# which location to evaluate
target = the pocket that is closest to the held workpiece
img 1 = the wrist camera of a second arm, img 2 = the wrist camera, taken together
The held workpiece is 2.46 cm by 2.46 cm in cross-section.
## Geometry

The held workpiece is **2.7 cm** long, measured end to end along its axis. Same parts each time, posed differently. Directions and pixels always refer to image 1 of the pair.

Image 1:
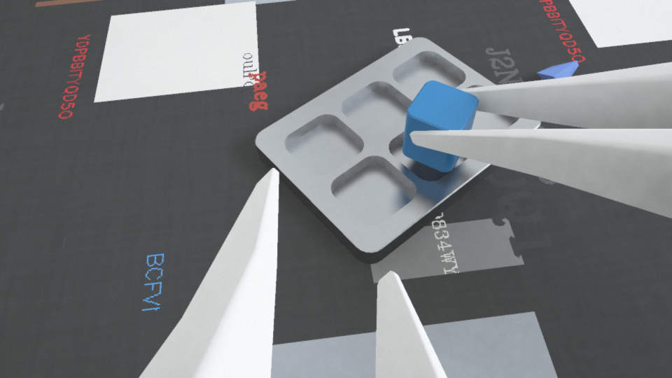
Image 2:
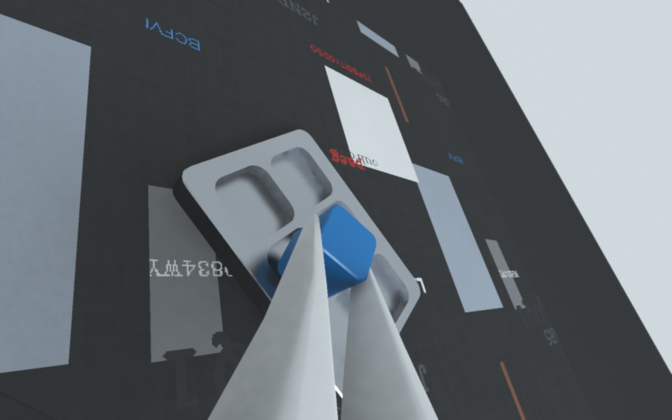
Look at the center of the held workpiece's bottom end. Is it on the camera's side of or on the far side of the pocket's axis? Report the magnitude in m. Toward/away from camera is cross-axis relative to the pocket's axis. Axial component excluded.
0.0018 m to the camera's side
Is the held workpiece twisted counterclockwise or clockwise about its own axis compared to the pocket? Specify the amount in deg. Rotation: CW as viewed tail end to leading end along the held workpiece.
19° counterclockwise
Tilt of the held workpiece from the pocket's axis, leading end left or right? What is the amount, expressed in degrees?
1° left
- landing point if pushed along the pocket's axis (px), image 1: [434, 152]
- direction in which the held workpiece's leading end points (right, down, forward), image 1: [0.03, 0.58, 0.81]

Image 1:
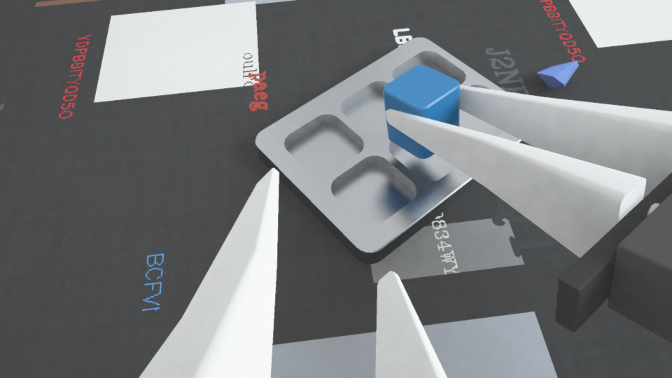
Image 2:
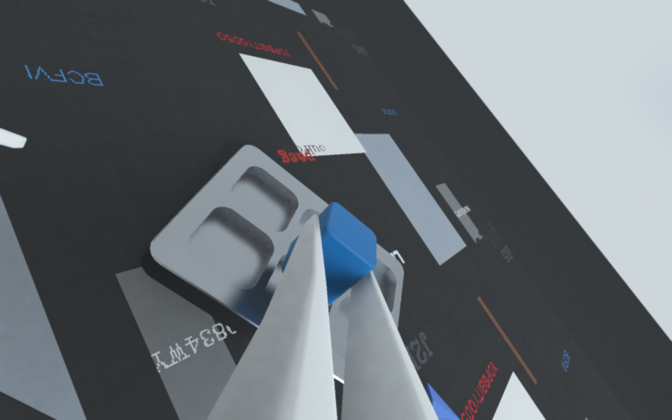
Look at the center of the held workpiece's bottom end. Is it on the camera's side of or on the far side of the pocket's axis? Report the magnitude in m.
0.0040 m to the camera's side
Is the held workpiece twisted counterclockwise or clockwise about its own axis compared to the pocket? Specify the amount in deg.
0°
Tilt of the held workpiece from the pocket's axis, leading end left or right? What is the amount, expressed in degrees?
9° right
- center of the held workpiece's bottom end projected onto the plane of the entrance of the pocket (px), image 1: [421, 154]
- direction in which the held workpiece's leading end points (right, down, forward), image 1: [0.16, 0.70, 0.70]
